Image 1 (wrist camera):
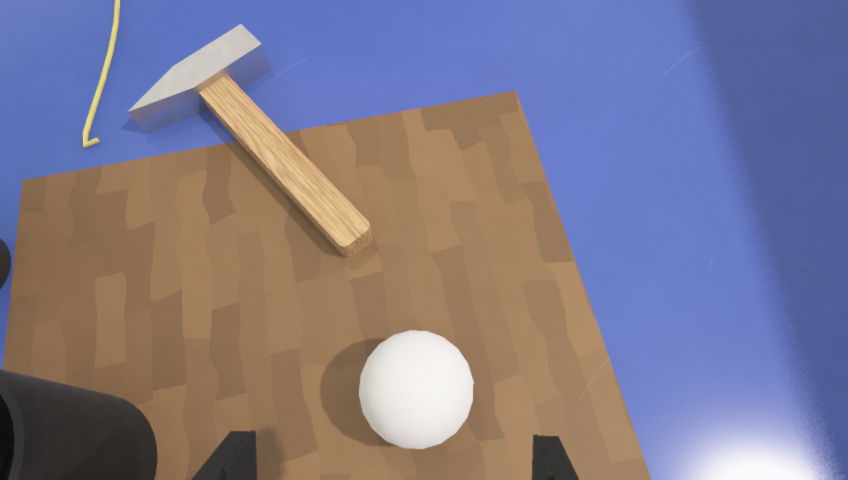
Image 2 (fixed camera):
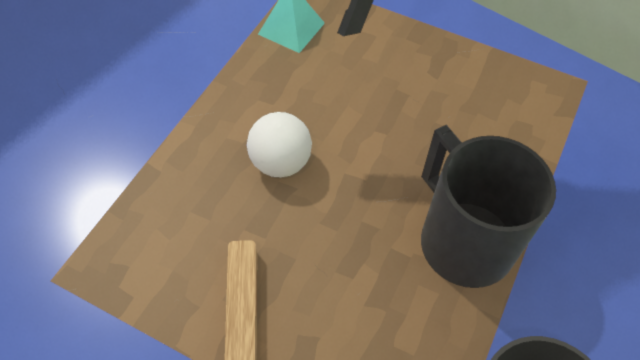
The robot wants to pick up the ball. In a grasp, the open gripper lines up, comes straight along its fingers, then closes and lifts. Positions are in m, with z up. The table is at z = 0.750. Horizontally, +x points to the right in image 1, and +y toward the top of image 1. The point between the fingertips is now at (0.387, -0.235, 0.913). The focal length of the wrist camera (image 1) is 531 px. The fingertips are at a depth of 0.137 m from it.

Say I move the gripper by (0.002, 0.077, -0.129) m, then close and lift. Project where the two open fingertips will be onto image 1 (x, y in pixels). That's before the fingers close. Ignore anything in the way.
(350, 316) and (482, 318)

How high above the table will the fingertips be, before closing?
0.034 m

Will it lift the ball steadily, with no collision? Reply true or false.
false
